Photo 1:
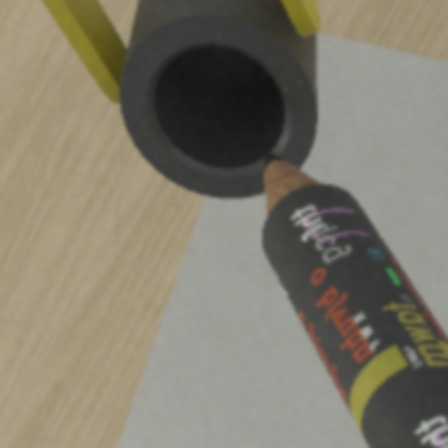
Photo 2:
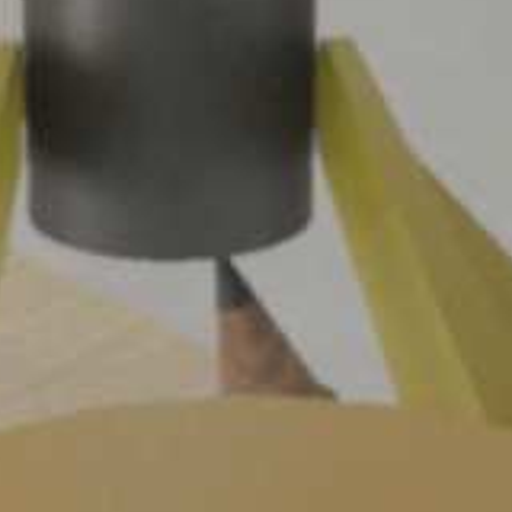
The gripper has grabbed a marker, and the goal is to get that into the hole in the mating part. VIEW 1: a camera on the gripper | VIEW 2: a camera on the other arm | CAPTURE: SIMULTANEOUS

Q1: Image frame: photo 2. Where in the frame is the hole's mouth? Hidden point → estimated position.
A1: (170, 209)
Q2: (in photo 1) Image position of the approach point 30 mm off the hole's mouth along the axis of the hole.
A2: (211, 208)
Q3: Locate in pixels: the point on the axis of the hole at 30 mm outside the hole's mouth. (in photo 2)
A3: (171, 436)
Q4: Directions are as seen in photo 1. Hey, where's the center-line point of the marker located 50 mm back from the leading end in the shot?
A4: (367, 321)
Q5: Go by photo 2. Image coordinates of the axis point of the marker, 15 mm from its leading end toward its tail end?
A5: (255, 356)
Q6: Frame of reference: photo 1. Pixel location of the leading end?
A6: (268, 156)
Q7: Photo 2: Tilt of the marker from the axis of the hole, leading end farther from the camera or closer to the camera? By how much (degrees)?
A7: Closer, 6.8 degrees
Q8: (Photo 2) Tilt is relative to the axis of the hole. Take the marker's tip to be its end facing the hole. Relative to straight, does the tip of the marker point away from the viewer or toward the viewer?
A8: toward
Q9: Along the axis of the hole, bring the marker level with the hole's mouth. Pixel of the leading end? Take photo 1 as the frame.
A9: (269, 131)
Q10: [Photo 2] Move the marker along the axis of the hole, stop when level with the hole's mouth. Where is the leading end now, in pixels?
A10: (221, 193)
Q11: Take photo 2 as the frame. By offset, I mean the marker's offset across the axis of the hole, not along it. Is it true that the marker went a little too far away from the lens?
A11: Yes
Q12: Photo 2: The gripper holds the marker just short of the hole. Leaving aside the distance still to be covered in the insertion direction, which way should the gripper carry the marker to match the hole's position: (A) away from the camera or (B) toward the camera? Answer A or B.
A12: B
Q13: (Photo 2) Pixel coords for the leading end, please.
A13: (221, 257)
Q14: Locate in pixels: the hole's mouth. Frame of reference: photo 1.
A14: (220, 113)
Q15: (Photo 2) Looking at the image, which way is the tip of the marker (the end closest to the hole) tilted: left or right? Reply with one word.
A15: left
